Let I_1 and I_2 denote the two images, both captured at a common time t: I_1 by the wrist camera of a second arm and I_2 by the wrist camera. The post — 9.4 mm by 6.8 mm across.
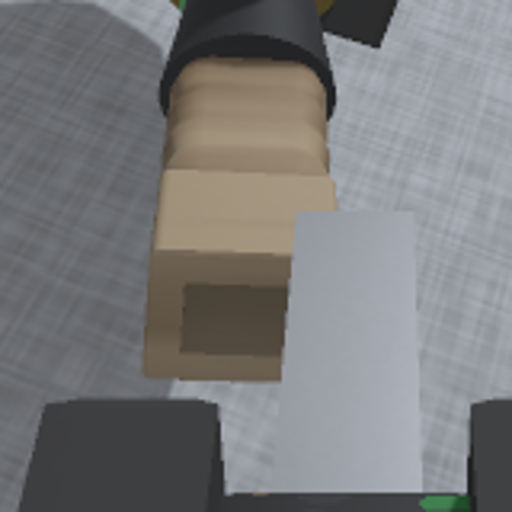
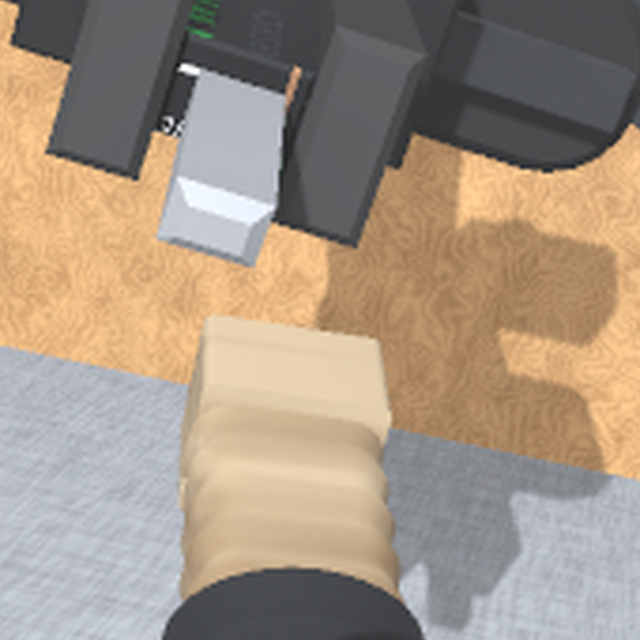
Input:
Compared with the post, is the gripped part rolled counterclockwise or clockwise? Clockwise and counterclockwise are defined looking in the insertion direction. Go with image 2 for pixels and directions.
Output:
counterclockwise
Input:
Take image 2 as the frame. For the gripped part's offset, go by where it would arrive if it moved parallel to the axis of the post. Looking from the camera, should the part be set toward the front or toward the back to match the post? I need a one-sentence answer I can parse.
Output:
It should be set toward the front.
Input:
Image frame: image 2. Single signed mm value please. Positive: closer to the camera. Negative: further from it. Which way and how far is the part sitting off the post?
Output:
-13.8
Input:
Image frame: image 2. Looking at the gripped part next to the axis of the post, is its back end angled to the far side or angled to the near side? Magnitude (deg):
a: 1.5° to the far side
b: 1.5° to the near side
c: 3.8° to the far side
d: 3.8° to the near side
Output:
a
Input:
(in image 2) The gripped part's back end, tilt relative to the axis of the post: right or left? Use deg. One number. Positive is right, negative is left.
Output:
4.1
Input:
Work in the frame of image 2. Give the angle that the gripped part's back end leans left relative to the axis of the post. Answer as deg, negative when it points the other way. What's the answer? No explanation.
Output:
-4.1
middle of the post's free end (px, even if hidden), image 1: (355, 231)
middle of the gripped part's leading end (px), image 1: (240, 320)
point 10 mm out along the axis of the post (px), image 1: (358, 156)
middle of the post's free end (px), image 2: (214, 231)
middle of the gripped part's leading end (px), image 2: (279, 387)
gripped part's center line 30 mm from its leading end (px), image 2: (292, 606)
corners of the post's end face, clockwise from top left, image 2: (187, 205), (251, 225), (240, 256), (177, 237)
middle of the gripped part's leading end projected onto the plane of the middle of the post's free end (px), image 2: (281, 369)
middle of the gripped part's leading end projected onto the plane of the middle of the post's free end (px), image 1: (237, 347)
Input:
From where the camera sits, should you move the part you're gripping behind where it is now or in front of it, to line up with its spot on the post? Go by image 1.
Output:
In front
